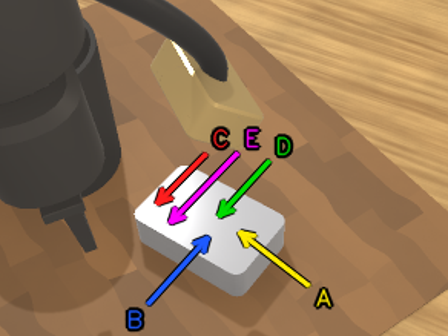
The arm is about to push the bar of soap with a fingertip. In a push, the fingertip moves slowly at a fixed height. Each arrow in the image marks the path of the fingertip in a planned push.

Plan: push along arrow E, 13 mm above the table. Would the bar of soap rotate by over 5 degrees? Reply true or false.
true
